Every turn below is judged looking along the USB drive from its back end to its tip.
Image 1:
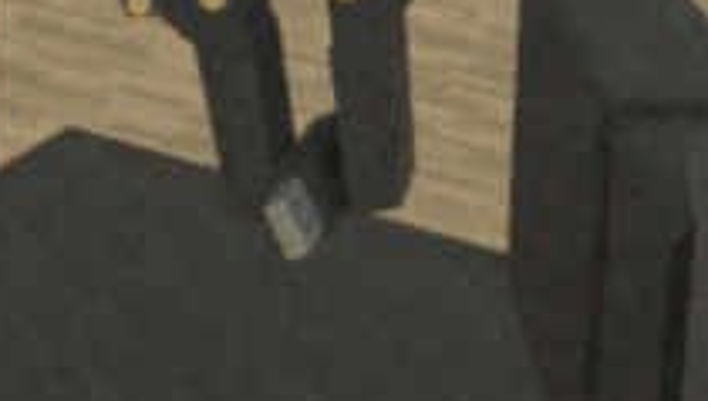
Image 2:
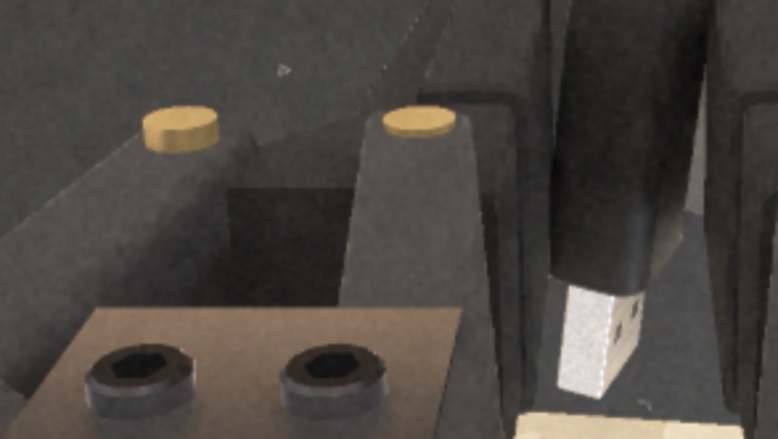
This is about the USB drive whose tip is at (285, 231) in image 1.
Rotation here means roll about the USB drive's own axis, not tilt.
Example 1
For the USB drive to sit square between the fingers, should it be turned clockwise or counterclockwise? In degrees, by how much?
18° counterclockwise
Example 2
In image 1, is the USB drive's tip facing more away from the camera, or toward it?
toward
